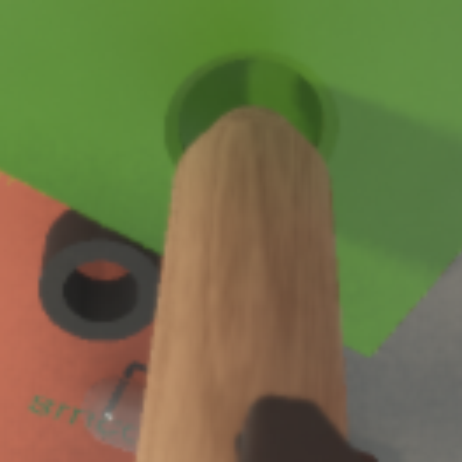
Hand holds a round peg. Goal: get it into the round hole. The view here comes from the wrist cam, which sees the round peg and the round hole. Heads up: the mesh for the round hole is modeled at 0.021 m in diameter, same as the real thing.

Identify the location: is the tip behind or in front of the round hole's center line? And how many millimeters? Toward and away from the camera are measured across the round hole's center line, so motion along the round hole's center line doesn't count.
0.0 mm
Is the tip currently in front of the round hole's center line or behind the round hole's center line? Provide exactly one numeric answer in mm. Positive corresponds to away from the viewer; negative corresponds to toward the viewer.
0.0
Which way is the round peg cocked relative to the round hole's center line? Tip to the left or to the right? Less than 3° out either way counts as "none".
right
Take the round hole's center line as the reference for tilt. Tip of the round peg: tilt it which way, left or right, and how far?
4° to the left
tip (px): (252, 144)
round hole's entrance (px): (251, 129)
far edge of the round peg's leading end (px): (257, 181)
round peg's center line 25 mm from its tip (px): (250, 245)
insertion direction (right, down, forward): [0.06, -0.40, 0.92]
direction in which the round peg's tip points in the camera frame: [0.13, -0.40, 0.91]
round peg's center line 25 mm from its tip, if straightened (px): (265, 244)
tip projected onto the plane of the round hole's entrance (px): (251, 129)
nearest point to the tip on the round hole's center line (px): (253, 144)
